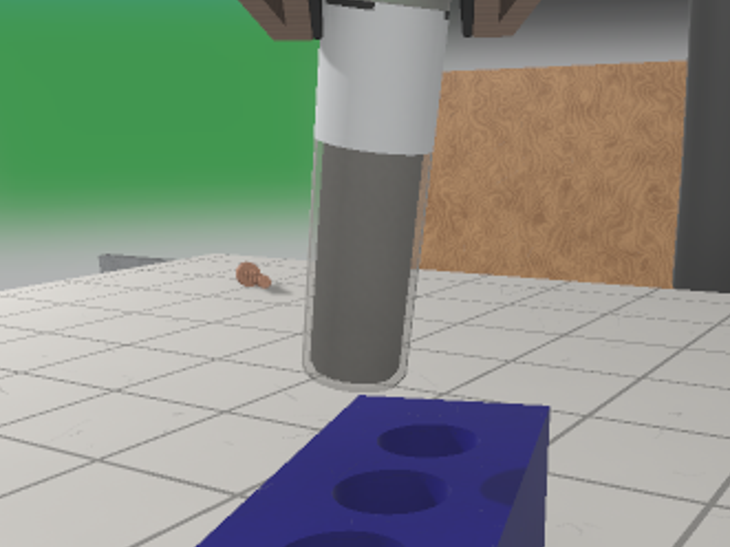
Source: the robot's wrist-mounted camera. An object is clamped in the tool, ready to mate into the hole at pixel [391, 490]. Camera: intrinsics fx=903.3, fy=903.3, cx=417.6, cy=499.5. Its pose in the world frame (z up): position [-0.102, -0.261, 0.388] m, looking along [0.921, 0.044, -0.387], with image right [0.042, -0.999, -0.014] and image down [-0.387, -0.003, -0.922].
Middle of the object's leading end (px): (353, 374)
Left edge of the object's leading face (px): (306, 370)
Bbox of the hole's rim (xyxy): [332, 469, 450, 514]
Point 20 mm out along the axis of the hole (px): (387, 328)
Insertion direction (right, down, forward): [0.01, 0.92, 0.39]
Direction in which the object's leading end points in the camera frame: [-0.12, 0.87, 0.48]
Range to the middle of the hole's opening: 11.1 cm
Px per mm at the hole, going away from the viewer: 3.1
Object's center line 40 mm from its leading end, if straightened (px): (338, 21)
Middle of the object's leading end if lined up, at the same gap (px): (389, 395)
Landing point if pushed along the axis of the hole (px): (357, 462)
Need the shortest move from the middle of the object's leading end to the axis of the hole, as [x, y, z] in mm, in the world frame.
[-9.8, -5.2, 0.0]
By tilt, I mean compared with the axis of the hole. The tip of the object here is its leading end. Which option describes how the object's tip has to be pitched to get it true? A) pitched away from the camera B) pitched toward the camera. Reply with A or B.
B
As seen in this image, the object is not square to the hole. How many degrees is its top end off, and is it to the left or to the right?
7.1 degrees, to the right
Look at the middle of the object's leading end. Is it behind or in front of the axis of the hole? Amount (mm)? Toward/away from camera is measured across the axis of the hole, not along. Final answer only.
Behind, 10.3 mm
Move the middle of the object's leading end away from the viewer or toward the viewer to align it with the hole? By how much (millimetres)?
Toward, 10.3 mm
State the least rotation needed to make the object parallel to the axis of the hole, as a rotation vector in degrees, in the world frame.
[-8, 6, 0]
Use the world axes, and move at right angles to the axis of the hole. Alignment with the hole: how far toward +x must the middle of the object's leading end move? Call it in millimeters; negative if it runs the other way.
-9.8
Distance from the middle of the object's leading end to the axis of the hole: 11.1 mm
